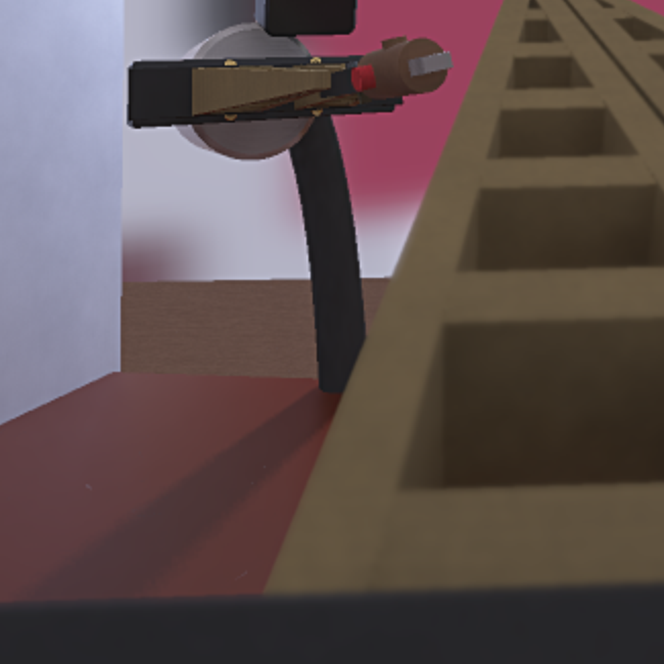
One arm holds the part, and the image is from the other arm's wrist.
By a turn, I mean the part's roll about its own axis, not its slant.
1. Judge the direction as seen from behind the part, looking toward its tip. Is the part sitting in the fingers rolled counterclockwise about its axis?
no
